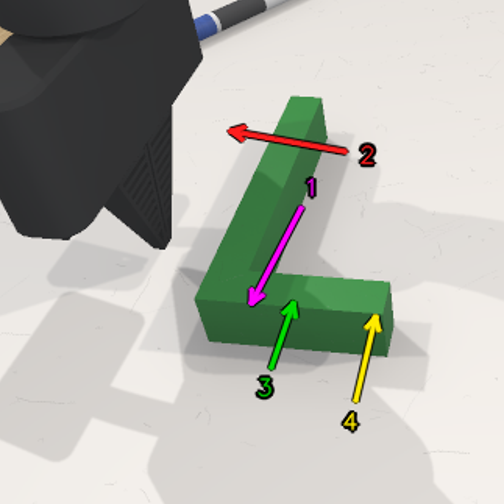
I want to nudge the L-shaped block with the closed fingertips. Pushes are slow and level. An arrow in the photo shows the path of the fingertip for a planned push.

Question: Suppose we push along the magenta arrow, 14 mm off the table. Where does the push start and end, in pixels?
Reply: From [301, 207] to [251, 303]

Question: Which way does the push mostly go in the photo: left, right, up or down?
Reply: down

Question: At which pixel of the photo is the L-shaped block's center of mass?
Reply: [284, 233]

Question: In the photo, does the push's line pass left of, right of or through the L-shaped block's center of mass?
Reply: Through it

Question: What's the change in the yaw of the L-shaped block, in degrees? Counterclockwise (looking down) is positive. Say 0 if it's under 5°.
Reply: 0
